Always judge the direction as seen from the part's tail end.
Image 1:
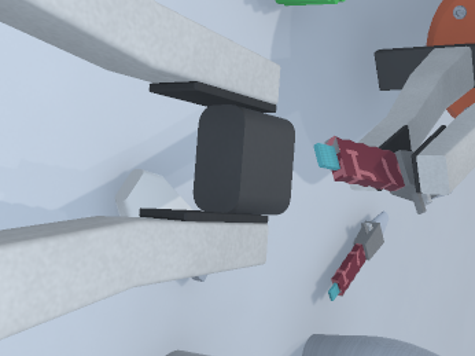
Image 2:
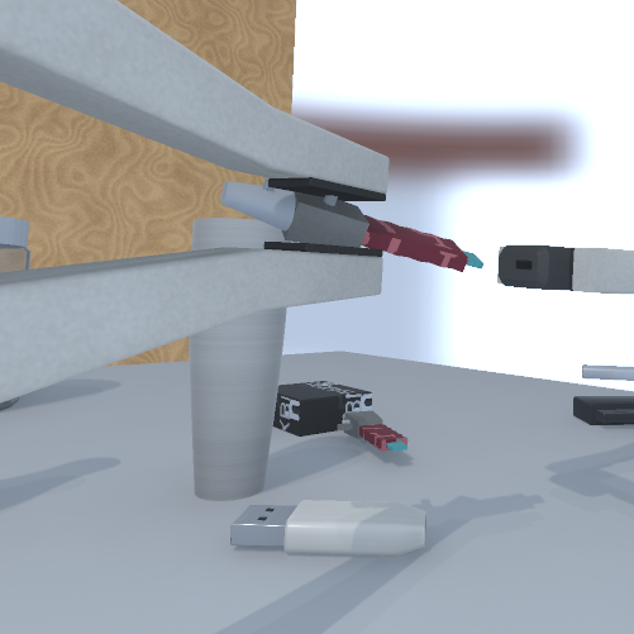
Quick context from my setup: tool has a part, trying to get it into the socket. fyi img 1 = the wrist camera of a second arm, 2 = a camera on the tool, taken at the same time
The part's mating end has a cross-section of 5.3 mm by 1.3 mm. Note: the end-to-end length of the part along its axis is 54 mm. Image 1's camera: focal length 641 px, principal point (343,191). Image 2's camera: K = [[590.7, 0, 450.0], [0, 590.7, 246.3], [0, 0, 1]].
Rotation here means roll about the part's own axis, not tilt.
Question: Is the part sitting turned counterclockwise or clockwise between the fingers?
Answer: Clockwise
